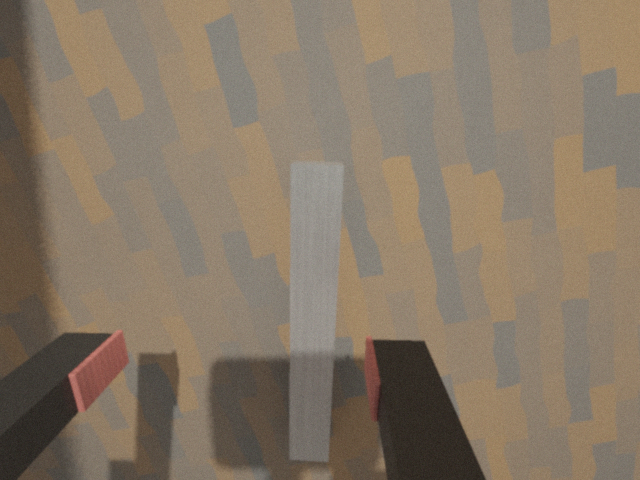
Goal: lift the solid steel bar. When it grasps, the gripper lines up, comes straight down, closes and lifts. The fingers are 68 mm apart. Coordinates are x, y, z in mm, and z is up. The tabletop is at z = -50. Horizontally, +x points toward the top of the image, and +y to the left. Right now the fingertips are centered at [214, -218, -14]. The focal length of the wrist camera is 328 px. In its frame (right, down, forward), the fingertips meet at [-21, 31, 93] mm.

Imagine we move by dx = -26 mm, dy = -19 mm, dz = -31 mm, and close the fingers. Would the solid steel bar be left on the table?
No
